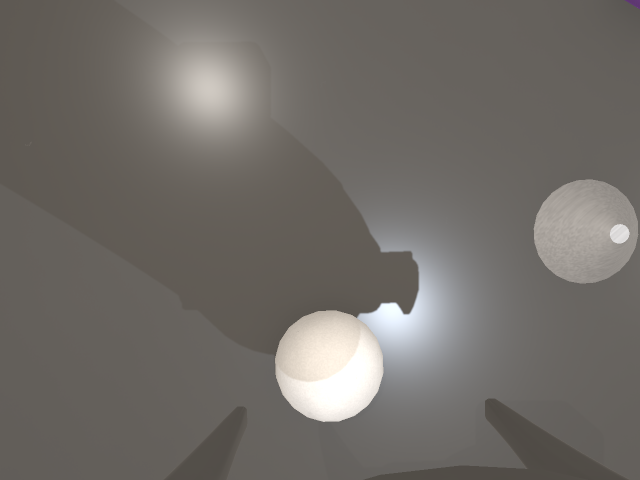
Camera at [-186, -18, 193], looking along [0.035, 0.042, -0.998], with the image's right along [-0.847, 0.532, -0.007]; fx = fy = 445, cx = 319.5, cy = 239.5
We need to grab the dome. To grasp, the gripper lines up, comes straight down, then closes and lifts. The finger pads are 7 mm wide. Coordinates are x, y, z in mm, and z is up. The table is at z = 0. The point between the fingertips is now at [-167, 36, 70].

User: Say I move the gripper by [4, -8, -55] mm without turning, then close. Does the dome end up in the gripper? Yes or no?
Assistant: No

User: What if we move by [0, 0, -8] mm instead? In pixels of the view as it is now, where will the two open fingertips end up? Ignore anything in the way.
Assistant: [251, 404] and [475, 397]

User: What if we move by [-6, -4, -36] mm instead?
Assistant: [271, 354] and [456, 347]

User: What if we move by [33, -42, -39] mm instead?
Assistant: [128, 321] and [309, 315]
